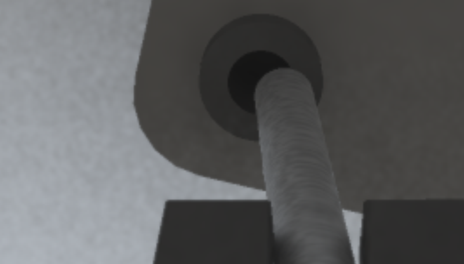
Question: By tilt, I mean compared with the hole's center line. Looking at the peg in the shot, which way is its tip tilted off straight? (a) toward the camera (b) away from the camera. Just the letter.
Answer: a

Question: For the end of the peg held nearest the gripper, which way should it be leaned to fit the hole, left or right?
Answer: left

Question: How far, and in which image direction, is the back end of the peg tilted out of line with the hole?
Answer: 3° to the right

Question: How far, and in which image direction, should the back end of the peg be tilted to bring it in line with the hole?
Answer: 3° to the left

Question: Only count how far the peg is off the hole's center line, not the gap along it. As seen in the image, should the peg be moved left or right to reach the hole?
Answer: Left

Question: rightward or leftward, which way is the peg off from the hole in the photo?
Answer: rightward

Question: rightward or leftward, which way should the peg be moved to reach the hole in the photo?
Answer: leftward

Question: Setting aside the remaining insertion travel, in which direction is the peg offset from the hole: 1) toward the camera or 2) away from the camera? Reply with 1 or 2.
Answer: 2
